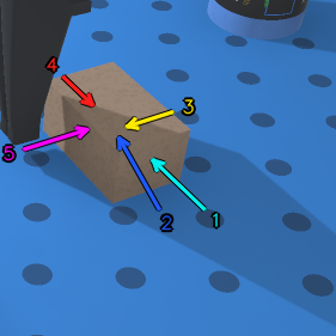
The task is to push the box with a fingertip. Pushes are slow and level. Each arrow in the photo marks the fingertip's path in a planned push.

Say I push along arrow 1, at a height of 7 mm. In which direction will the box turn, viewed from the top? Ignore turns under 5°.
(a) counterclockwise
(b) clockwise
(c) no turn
a
